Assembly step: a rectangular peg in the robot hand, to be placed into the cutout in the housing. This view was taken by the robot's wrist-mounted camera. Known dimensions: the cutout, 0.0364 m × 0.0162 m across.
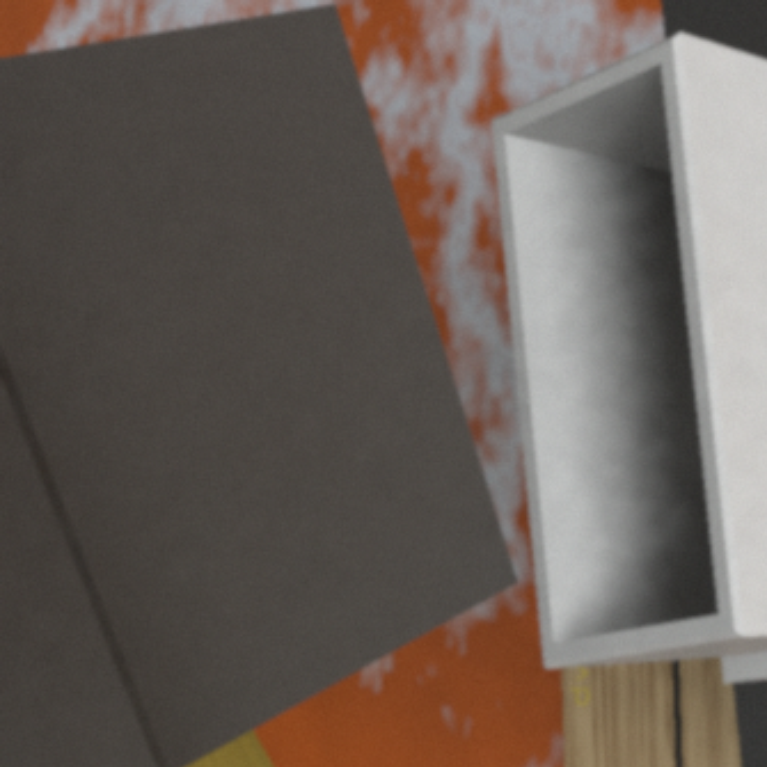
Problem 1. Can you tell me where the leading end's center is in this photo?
(347, 319)
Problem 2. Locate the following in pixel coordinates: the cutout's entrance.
(605, 361)
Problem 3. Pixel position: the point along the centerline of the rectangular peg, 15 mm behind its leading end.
(138, 391)
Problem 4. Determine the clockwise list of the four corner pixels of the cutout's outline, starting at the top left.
(504, 134), (661, 63), (718, 614), (553, 643)
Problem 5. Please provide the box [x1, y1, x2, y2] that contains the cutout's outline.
[504, 63, 718, 643]
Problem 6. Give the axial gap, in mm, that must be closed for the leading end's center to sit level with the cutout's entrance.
16 mm
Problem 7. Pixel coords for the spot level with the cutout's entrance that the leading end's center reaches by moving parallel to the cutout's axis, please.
(546, 342)
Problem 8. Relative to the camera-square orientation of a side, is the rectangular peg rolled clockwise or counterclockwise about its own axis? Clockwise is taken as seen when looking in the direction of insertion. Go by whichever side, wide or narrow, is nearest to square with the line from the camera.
Clockwise
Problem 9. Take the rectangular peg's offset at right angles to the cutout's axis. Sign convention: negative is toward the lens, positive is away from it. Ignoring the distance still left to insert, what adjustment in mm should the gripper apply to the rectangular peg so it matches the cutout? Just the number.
-6
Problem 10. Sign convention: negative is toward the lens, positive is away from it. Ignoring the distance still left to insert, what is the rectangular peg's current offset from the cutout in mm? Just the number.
6
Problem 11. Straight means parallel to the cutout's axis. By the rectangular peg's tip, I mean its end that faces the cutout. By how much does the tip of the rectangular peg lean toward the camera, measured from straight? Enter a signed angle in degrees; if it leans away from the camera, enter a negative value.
-8°
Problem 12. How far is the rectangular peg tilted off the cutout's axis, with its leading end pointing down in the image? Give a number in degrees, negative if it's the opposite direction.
-21
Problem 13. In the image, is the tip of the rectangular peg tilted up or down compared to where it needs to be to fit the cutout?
up
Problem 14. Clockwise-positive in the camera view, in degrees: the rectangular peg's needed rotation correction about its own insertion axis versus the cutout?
-8°
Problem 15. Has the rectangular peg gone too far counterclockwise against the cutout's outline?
No
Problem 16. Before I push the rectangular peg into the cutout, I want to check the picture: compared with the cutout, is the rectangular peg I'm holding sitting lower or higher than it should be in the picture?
higher
